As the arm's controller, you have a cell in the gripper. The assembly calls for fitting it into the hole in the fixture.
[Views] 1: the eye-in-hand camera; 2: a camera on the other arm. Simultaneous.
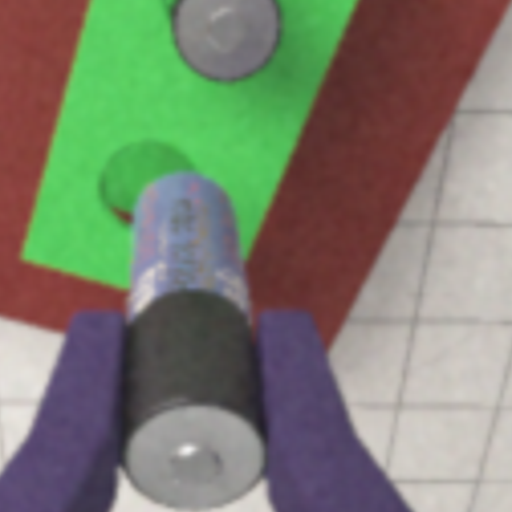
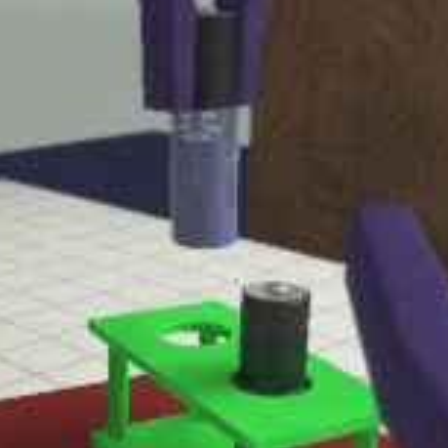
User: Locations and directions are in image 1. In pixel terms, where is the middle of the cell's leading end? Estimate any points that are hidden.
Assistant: (184, 219)
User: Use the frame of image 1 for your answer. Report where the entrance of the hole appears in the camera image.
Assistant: (151, 192)
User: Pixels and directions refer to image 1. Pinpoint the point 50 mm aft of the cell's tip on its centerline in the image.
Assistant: (195, 459)
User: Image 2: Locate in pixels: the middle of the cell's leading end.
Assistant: (204, 241)
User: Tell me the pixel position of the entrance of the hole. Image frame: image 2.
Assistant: (194, 332)
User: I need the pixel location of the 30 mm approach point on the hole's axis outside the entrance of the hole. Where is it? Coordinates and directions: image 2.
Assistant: (197, 207)
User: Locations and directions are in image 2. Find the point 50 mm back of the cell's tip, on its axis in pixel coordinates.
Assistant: (205, 12)
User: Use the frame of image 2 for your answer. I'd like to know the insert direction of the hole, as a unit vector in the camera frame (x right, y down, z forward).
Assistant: [-0.02, 0.96, 0.29]
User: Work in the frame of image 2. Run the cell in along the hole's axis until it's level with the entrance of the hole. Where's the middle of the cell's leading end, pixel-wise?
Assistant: (201, 345)
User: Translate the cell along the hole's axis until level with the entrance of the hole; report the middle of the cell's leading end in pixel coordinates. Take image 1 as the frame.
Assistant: (184, 152)
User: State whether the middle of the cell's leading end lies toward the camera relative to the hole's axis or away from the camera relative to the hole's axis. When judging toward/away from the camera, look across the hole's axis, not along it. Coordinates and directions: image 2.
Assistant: toward
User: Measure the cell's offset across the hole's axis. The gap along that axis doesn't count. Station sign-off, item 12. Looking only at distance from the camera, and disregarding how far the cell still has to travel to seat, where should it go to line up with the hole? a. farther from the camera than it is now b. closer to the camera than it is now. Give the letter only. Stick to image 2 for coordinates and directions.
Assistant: a
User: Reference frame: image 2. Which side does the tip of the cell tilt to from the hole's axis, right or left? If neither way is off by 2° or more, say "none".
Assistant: none
